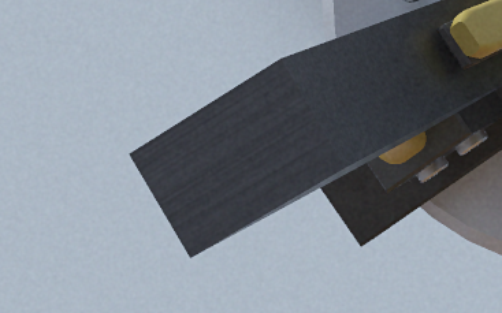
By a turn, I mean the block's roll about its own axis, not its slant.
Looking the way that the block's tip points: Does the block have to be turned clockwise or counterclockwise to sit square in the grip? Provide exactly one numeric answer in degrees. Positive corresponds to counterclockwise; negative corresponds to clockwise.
-5
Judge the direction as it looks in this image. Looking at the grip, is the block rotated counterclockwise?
No
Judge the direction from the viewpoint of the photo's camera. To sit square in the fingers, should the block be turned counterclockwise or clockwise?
Counterclockwise
